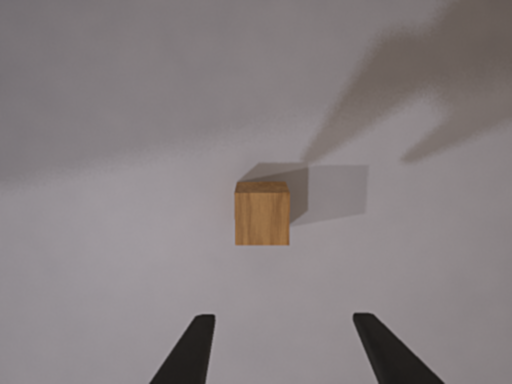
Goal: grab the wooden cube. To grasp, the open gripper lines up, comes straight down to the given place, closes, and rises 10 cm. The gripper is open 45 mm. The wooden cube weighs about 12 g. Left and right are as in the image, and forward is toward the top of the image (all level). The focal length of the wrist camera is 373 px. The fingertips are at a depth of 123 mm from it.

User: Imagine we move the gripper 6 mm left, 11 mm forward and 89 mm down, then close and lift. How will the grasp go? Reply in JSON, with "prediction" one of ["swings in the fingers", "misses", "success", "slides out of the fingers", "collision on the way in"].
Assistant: {"prediction": "success"}

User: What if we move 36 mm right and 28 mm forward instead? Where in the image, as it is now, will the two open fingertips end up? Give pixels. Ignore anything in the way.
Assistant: (327, 239) and (471, 237)

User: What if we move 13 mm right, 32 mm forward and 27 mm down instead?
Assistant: (254, 202) and (372, 201)
